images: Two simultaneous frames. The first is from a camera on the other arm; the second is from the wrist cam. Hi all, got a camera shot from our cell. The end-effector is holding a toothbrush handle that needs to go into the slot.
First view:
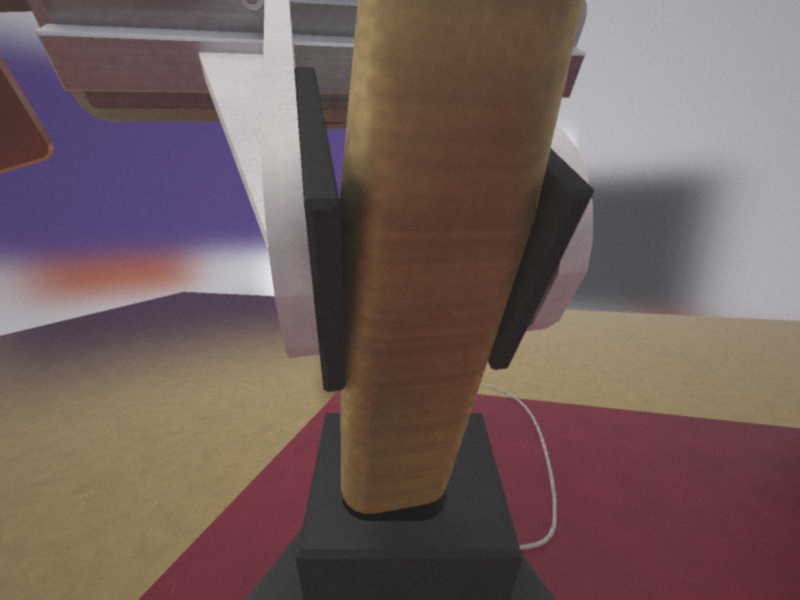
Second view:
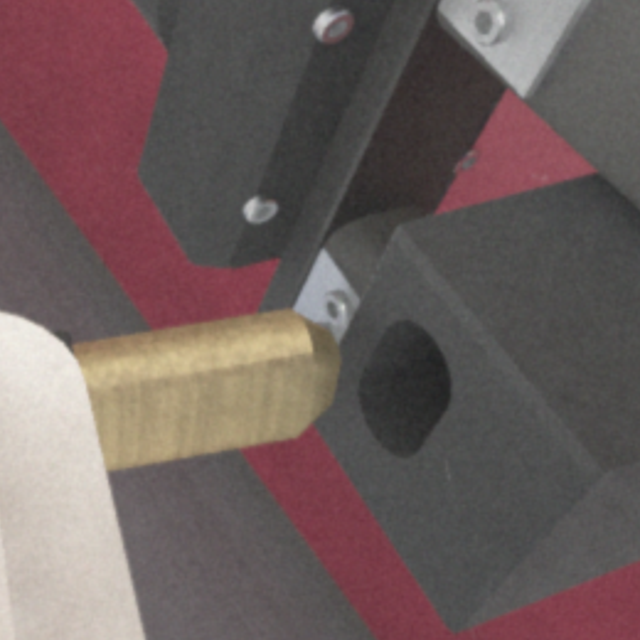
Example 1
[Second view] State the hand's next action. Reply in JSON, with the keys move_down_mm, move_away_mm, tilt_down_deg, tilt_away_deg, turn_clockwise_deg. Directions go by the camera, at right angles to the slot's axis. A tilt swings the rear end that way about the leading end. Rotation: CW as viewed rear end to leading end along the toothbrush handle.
{"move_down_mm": 4.6, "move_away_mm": -2.0, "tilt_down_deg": 7, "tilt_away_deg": -8, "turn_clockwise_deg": 12}

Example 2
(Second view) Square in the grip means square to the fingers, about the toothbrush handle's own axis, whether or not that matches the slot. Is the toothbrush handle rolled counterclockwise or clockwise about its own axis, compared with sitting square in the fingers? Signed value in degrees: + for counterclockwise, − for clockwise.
0
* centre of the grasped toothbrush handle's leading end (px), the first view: (393, 493)
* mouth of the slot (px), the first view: (394, 491)
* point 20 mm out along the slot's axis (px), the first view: (395, 405)
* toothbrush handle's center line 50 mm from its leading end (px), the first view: (443, 177)
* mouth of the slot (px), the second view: (402, 390)
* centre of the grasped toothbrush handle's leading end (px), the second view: (326, 367)
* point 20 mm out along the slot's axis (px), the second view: (240, 441)
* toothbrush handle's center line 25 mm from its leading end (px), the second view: (103, 406)
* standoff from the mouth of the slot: 6.5 mm
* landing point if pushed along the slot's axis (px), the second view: (376, 352)
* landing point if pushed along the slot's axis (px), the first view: (392, 519)
